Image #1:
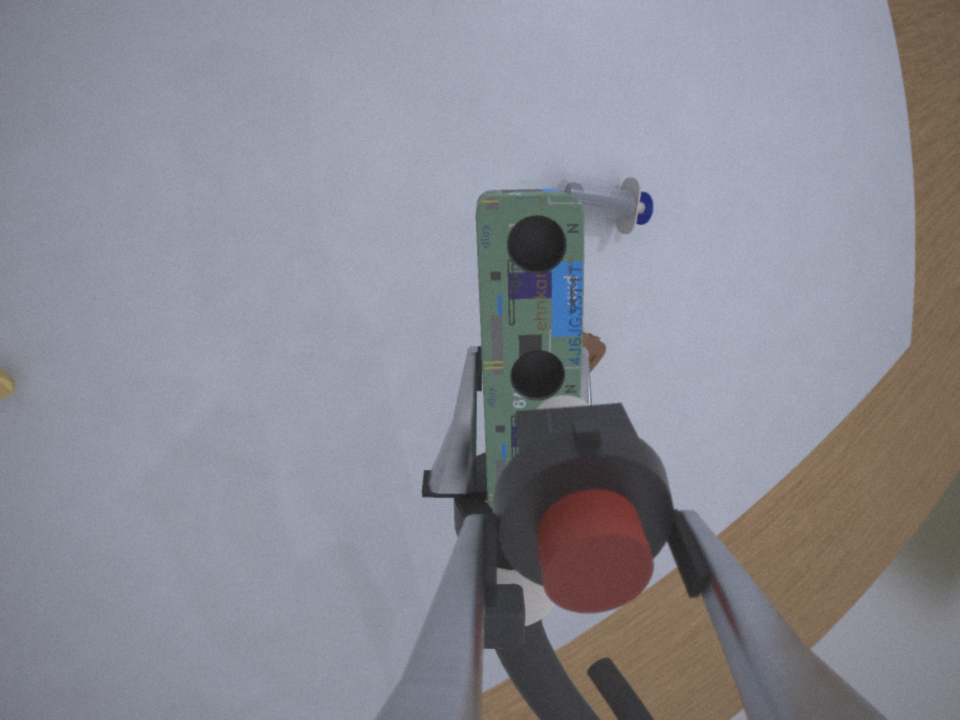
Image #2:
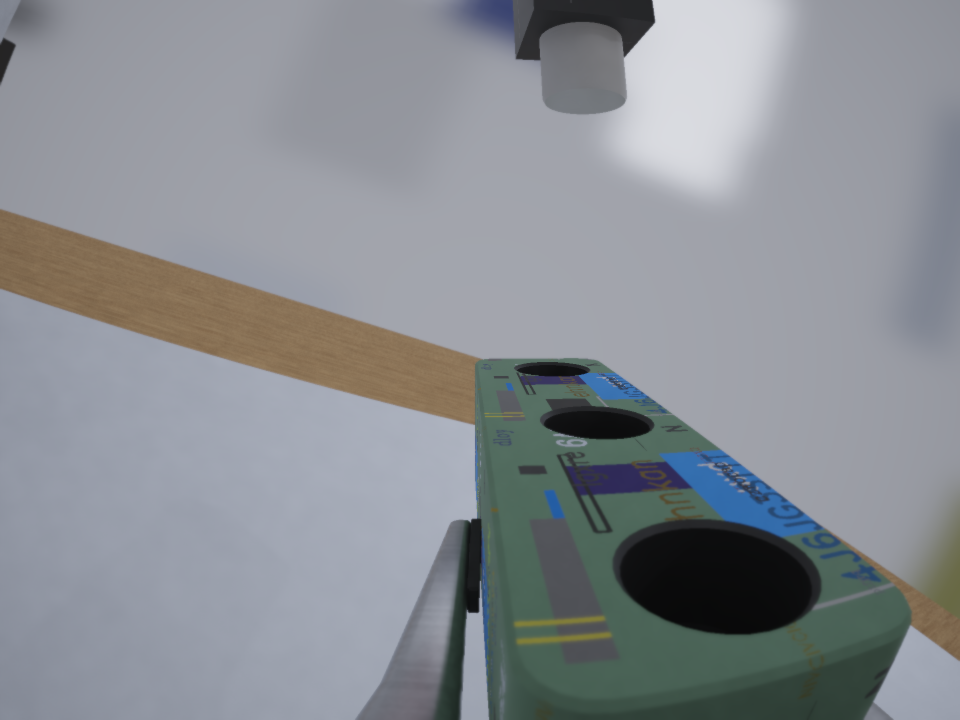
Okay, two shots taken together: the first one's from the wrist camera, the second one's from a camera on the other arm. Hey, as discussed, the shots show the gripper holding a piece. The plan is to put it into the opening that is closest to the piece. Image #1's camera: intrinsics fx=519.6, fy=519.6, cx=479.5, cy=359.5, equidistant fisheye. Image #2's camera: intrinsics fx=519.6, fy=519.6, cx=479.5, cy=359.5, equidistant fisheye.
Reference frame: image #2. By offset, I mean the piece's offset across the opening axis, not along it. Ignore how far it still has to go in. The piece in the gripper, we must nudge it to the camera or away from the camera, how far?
To the camera, 15.0 mm.
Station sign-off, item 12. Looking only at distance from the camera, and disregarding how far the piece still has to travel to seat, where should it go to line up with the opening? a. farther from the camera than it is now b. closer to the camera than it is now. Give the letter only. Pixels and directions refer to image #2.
b
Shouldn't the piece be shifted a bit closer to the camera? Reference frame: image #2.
Yes
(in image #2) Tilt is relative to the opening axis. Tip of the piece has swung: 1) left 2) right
2
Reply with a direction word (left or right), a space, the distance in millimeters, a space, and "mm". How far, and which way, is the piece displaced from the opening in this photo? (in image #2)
left 3.4 mm
